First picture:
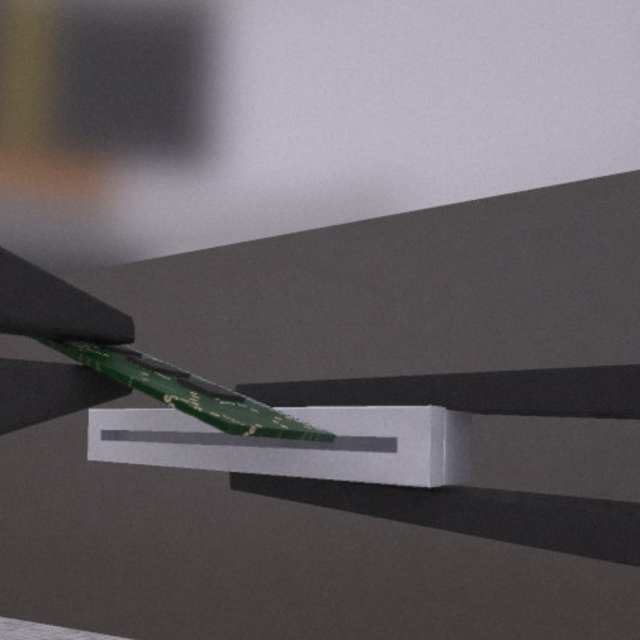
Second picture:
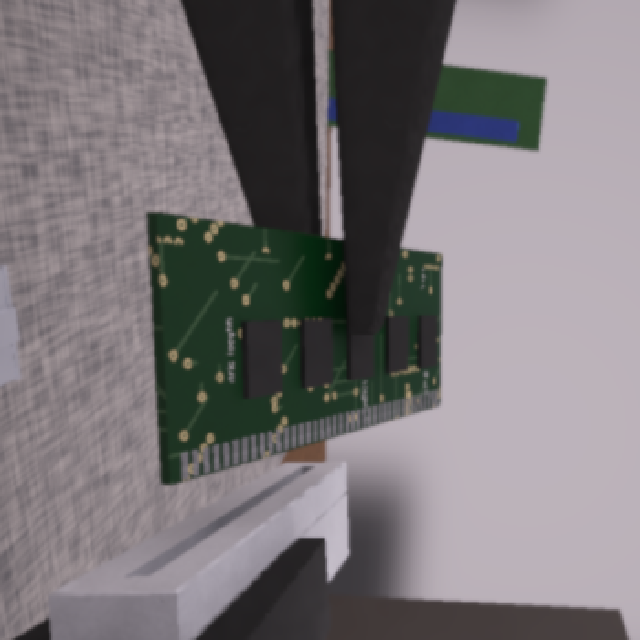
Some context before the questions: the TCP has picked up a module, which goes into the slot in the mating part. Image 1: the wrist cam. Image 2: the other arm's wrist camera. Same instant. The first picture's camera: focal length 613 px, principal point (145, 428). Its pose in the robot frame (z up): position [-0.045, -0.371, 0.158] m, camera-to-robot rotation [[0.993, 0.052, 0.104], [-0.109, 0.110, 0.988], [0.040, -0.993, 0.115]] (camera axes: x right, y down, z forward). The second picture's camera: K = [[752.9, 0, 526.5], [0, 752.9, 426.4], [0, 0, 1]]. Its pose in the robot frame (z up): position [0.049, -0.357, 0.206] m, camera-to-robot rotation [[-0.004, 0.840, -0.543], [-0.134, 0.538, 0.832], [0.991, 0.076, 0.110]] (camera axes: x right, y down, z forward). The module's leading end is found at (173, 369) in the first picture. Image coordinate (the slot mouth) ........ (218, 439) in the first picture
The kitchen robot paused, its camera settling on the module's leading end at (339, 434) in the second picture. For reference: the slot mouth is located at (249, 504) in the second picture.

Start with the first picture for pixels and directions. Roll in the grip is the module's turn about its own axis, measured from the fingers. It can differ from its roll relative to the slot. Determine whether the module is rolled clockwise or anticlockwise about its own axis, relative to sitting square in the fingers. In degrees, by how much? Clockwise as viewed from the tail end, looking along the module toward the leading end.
21° clockwise
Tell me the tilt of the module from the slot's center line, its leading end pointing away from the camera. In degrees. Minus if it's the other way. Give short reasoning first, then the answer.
Leading end at (173, 369)
30 mm back along its center line: (75, 349)
If it were straight, that would be at (68, 355)
The difference has a component of 5.9 px nearer to the camera
At about 3.28 px/mm, that's 5.9 / 3.28 = 1.8 mm
Its tail end leans asin(1.8 / 30) = 3° that way, so its leading end points further from the camera
Answer: 3
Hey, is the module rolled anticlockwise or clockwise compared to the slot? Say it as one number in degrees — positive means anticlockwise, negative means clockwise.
-21
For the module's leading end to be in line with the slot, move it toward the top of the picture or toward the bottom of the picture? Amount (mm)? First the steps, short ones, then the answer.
Leading end at (173, 369), slot at (218, 439)
Gap along the axis ≈ 12.0 mm
Pushed straight in, it lands at (207, 374)
Its miss has a component of 64.2 px toward the top of the picture
Scale that way ≈ 4.21 px/mm
Offset = 64.2 / 4.21 = 15.2 mm
Answer: 15.2 mm down
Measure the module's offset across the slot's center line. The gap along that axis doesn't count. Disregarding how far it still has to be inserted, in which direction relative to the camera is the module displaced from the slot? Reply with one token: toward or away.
away
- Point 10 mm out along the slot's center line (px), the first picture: (190, 438)
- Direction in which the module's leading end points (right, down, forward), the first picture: [0.66, 0.05, 0.75]
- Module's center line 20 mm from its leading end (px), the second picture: (338, 325)
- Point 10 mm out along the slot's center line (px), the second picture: (247, 448)
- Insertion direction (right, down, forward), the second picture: [0.00, 0.99, 0.11]
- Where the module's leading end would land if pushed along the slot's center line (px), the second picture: (341, 498)
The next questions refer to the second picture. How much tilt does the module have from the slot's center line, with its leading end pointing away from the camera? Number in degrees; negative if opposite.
4
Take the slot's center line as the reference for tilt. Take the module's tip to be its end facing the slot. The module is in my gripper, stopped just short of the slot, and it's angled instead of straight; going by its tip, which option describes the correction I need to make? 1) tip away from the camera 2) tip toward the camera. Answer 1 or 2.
2
